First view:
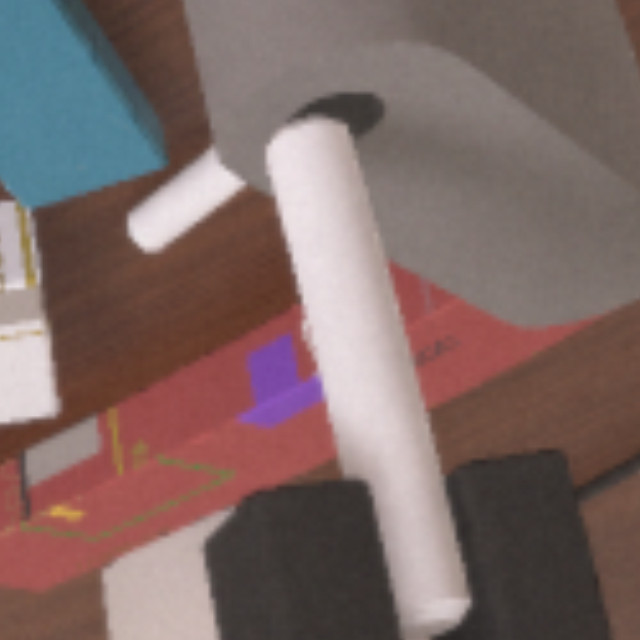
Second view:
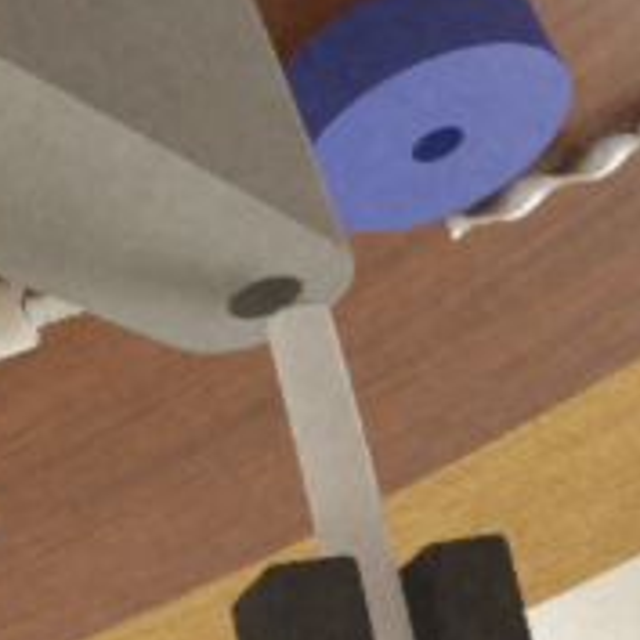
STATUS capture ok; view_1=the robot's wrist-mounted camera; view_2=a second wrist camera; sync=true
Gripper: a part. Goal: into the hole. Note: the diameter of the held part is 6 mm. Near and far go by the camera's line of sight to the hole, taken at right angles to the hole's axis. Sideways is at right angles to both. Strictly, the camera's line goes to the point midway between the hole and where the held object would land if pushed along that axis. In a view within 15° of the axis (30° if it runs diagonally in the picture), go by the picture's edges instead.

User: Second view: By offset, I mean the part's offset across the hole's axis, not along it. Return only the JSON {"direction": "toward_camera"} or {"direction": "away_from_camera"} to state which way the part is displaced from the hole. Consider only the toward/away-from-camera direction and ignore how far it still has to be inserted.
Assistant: {"direction": "away_from_camera"}
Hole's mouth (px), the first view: [334, 120]
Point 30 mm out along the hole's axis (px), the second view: [355, 609]
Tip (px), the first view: [303, 132]
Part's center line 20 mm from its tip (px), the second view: [348, 514]
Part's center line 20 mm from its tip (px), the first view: [375, 404]
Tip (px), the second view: [296, 312]
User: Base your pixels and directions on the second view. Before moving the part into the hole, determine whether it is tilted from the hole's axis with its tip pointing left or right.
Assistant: Right
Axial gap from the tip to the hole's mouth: 1.4 mm
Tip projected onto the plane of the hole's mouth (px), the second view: [292, 299]
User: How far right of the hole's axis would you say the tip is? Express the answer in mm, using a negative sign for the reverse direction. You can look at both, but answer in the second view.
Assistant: 2.3
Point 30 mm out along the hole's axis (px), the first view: [425, 536]
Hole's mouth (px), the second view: [265, 298]
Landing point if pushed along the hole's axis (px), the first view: [299, 115]
